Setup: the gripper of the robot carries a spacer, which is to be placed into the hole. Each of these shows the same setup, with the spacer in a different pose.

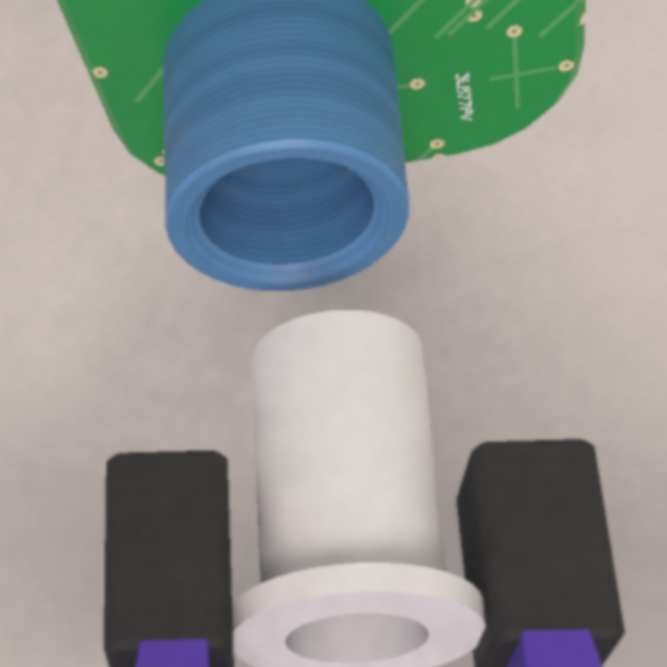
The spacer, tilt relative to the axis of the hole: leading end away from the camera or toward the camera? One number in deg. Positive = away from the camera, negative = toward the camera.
0
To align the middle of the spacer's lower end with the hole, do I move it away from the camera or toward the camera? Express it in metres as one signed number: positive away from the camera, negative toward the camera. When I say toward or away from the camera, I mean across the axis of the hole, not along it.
-0.0059
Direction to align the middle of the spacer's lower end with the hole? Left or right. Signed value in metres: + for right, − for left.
-0.0031
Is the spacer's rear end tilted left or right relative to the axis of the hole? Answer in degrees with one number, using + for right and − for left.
0

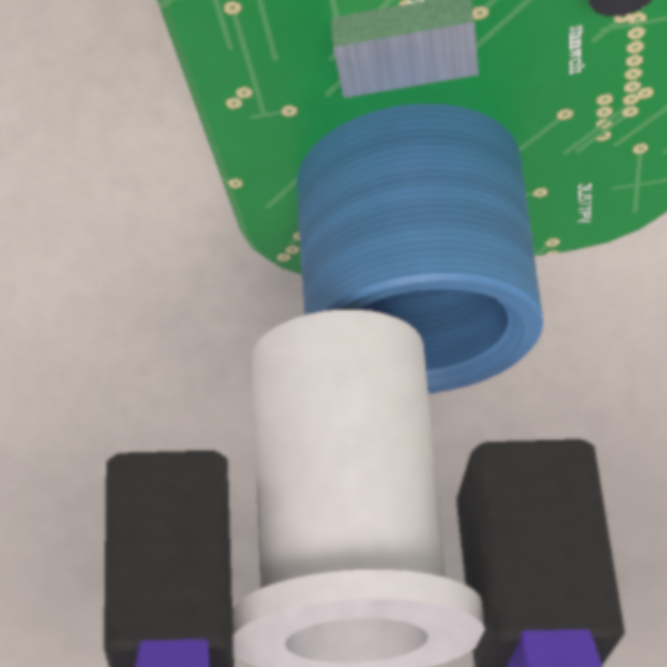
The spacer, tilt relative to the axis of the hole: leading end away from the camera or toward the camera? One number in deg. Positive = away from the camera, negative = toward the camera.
0
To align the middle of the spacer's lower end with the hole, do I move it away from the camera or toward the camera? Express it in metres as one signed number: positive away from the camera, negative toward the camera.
0.0038
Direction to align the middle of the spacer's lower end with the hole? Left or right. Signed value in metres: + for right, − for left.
0.0068
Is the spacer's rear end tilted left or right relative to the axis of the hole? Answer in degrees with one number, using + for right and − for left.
0

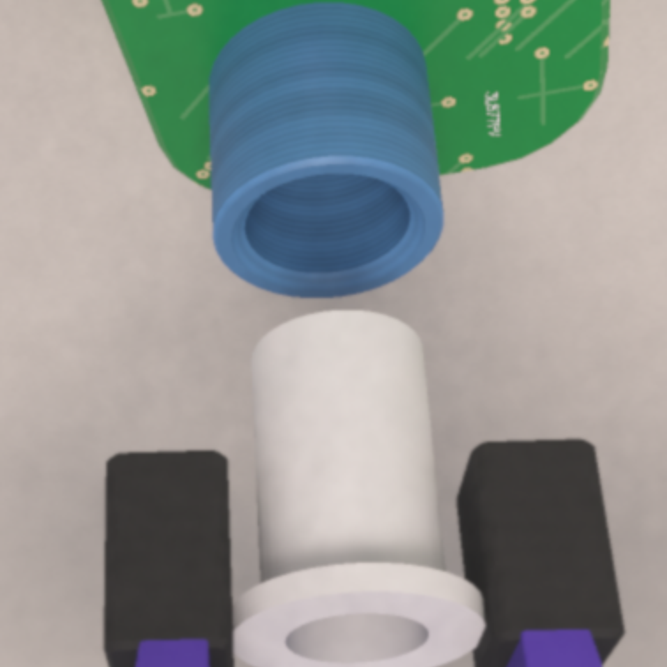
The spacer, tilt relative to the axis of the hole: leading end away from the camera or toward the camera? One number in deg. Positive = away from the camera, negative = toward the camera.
0
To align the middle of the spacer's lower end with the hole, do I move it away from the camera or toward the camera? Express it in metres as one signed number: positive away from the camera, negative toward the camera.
0.0000
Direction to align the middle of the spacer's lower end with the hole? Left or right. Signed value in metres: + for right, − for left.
0.0000
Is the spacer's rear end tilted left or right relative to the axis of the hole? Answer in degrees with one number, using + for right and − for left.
0

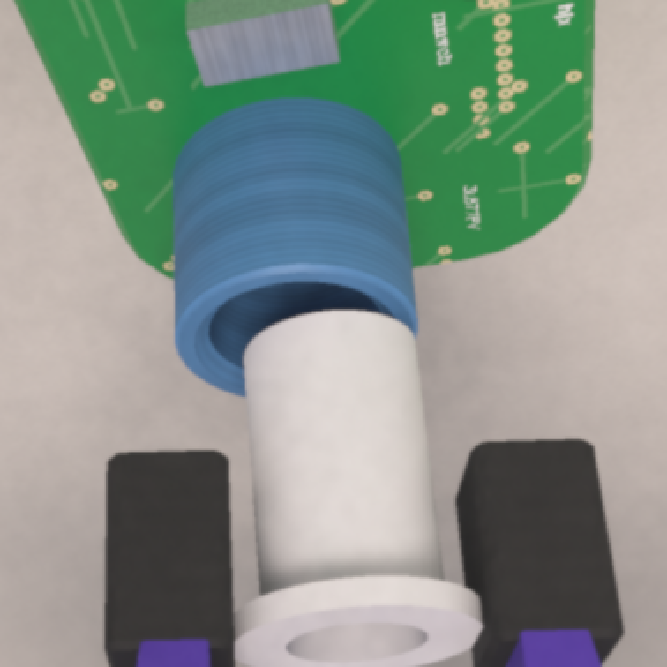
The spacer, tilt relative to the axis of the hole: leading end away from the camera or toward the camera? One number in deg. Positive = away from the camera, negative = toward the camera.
-5
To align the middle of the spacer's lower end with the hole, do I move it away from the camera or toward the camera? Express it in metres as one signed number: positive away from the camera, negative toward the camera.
-0.0007
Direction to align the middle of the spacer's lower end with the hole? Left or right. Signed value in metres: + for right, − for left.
-0.0025
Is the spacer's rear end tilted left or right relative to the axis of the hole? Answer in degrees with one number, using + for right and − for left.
1

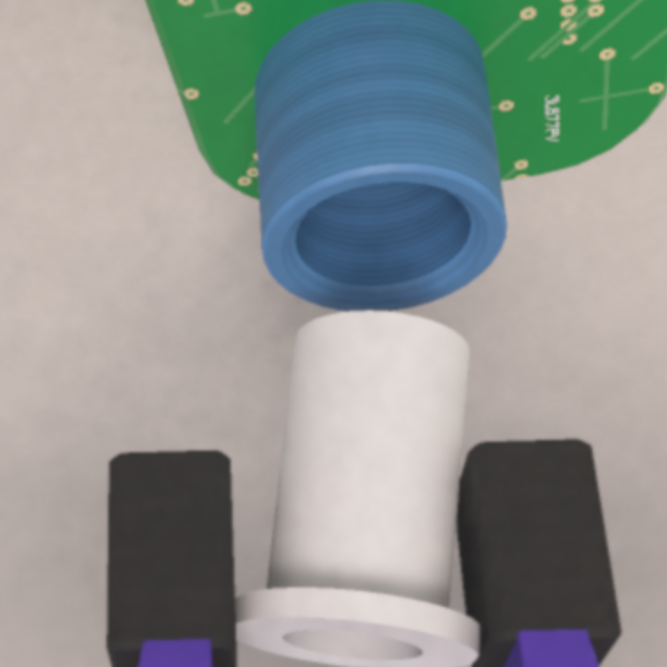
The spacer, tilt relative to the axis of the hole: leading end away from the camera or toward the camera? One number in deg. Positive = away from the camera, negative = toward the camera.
-8
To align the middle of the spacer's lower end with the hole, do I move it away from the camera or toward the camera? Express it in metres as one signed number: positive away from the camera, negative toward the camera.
-0.0026
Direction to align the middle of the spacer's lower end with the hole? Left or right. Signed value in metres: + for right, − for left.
0.0008
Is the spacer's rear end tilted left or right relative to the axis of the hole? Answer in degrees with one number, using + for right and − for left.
-10

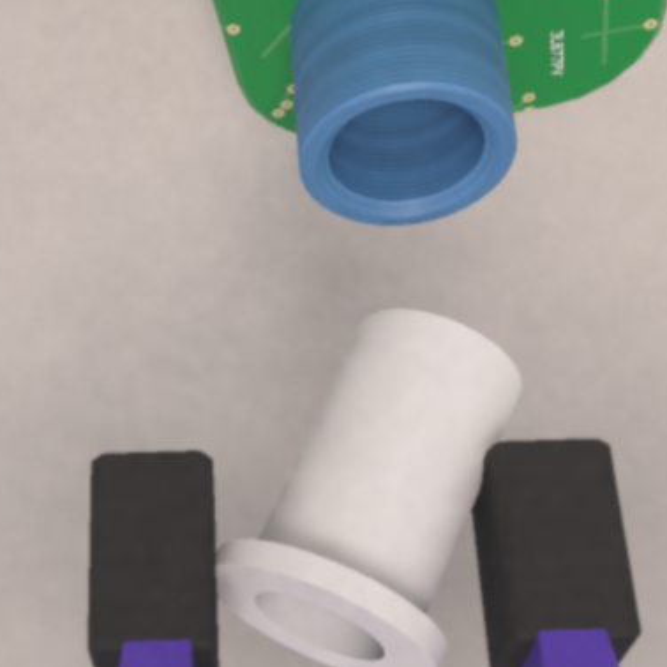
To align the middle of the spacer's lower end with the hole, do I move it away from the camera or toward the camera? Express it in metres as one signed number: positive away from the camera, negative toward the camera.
0.0040
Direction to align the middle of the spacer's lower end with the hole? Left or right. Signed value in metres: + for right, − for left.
-0.0008
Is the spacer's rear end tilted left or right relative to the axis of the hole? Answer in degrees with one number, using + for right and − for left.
-27
